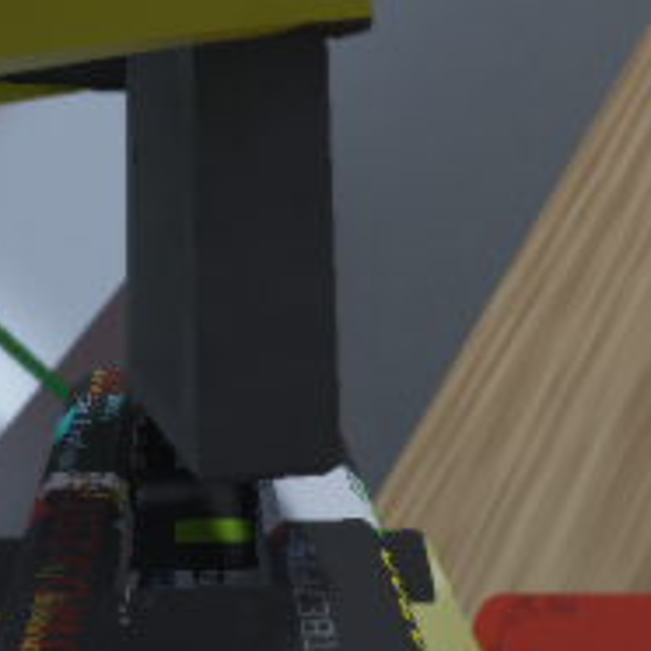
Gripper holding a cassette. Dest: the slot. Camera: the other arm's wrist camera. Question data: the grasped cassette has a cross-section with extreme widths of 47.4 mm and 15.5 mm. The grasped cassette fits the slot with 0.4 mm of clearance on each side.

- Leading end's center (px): (213, 427)
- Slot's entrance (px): (192, 461)
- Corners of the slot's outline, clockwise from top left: (138, 387), (243, 385), (274, 574), (113, 578)
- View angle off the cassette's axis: 76°
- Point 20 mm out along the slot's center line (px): (190, 308)
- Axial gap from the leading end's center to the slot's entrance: 4.5 mm
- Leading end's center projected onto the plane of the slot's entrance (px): (214, 461)
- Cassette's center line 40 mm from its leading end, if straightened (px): (210, 116)
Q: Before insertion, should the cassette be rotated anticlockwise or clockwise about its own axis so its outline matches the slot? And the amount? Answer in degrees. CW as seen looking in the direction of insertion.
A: Clockwise, 13°
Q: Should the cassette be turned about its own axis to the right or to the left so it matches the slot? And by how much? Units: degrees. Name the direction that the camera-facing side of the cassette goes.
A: Left, 13°
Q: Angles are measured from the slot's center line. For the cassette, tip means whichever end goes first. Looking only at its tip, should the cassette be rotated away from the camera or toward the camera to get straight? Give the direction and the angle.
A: Away from the camera, 11°
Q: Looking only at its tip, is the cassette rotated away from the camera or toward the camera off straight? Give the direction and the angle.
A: Toward the camera, 11°
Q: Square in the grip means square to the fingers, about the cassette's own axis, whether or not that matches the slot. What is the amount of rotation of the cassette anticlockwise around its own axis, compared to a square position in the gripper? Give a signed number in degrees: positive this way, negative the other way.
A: -15
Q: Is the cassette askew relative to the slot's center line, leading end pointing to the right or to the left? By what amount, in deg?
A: 0°
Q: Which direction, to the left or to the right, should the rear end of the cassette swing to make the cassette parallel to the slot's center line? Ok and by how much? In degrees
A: 0°
